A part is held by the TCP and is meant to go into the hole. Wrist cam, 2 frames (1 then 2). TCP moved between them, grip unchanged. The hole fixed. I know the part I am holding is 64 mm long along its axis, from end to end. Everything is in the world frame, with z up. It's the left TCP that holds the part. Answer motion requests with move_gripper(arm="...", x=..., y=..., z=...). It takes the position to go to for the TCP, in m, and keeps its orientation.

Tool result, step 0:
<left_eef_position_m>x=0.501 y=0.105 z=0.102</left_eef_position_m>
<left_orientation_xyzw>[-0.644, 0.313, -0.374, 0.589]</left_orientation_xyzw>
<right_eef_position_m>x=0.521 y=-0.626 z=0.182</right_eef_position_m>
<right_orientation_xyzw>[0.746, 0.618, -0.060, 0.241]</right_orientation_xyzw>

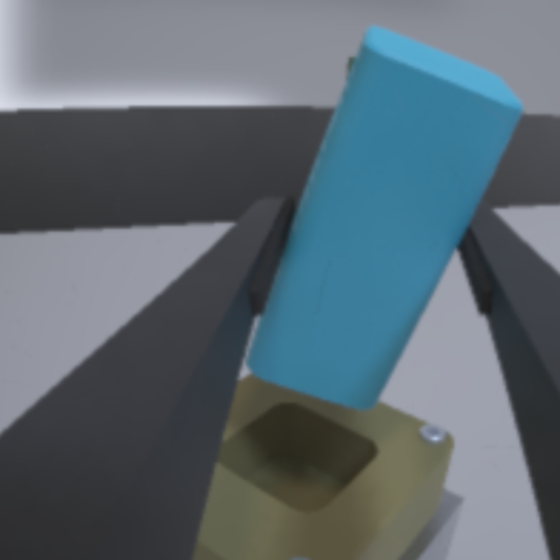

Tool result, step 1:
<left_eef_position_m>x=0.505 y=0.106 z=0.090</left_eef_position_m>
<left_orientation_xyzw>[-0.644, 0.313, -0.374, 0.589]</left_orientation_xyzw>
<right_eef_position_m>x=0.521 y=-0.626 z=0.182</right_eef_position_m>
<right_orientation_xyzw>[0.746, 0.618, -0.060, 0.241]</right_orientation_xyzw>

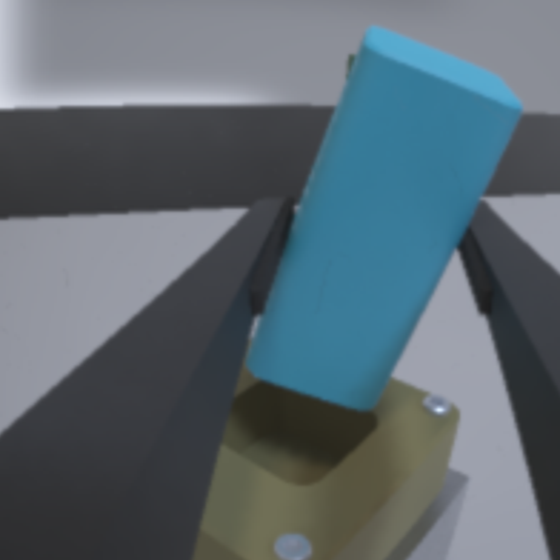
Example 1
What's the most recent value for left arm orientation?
[-0.644, 0.313, -0.374, 0.589]
